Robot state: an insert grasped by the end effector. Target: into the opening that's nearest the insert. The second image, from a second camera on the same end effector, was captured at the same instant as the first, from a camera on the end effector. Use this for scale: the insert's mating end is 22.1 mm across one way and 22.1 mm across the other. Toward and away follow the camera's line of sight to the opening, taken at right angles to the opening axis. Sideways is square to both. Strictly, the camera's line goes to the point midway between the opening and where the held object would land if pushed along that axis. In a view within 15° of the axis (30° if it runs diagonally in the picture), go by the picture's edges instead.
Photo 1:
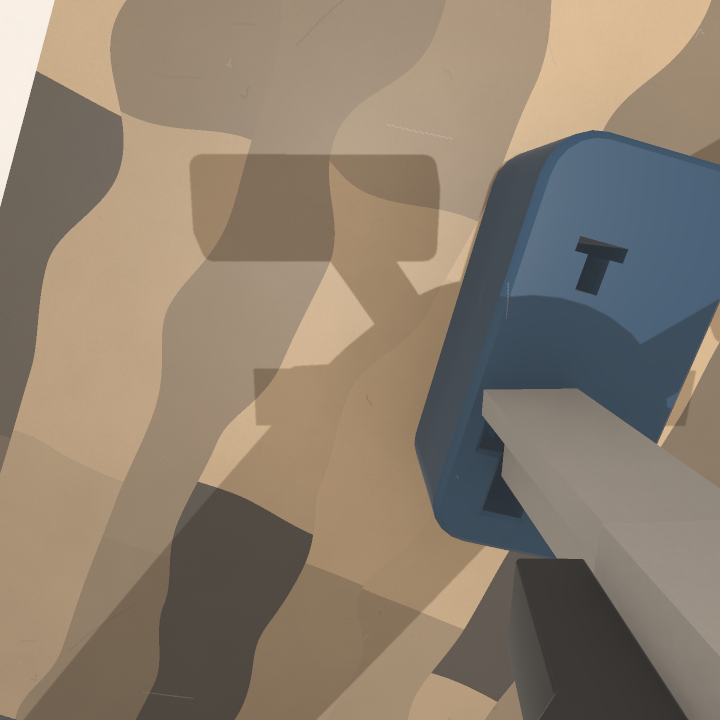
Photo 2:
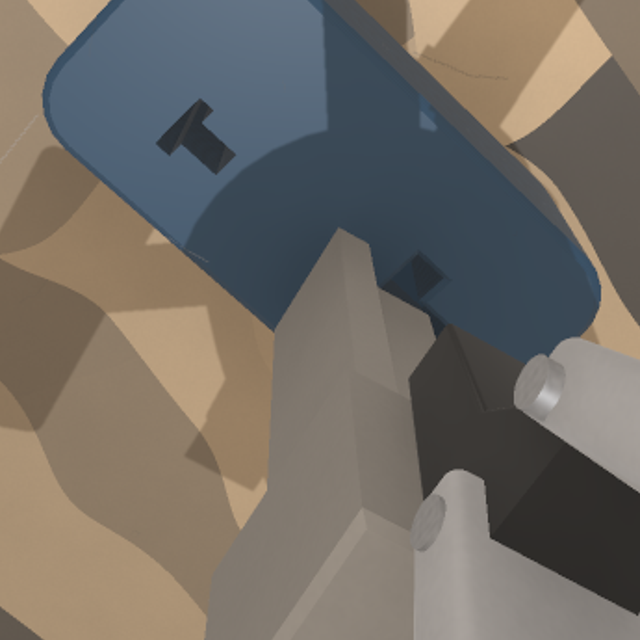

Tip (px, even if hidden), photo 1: [524, 431]
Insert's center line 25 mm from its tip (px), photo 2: [370, 378]
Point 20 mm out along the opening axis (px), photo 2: [428, 401]
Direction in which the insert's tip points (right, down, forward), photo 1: [-0.07, -0.28, 0.96]
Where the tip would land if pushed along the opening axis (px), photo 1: [523, 430]
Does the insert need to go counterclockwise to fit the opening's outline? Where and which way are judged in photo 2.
No
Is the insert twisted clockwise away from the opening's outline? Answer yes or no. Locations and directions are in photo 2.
No
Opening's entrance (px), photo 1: [517, 477]
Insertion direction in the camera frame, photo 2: [0.02, -0.27, 0.96]
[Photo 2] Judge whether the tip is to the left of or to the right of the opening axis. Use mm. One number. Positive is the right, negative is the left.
-9
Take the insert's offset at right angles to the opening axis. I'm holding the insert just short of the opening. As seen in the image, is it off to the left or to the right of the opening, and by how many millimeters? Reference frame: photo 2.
To the left, 9 mm
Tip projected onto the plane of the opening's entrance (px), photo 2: [360, 304]
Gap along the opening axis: 1 mm
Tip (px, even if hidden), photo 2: [360, 306]
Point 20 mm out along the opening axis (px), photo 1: [547, 523]
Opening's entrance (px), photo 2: [416, 338]
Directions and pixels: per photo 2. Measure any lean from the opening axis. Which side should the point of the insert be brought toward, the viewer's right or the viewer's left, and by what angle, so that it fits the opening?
The viewer's right, 2°
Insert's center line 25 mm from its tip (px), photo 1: [573, 485]
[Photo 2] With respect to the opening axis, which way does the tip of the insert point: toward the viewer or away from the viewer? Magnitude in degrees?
2° away
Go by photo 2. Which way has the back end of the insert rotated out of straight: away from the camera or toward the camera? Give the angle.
Toward the camera, 2°
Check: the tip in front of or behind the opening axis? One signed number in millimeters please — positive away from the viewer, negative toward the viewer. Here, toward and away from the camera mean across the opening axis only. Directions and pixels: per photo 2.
-8
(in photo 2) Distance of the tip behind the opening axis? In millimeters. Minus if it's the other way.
-8
